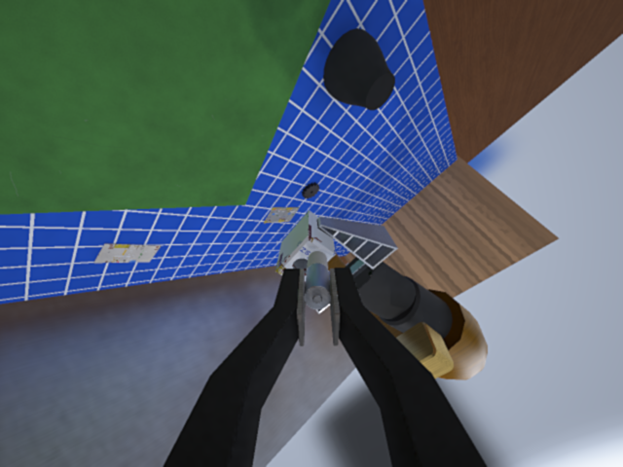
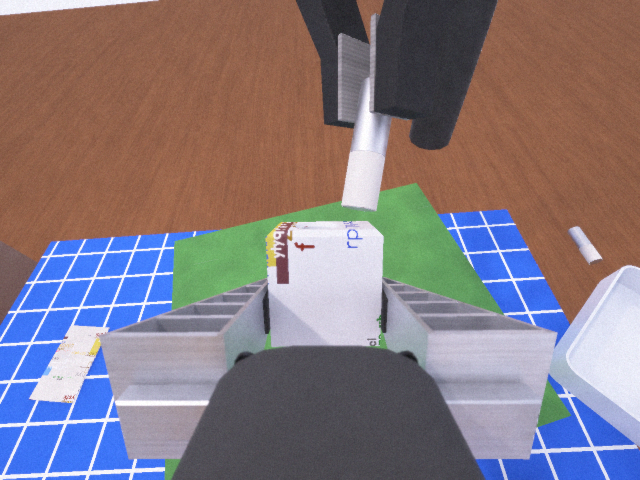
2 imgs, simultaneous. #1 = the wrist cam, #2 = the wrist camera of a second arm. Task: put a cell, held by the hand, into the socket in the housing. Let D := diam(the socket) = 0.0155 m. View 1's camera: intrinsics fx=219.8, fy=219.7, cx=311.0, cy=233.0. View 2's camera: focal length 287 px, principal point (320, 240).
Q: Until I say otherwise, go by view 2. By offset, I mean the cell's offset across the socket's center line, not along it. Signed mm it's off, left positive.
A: -17.3 mm
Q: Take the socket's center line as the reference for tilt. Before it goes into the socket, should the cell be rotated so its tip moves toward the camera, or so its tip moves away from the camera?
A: It should be rotated so its tip moves away from the camera.
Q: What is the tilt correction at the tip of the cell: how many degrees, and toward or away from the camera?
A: 10° away from the camera
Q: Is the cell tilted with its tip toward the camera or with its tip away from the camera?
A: It's tilted 10° with its tip toward the camera.
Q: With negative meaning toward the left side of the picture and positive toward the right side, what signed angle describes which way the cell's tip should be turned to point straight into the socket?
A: +9°
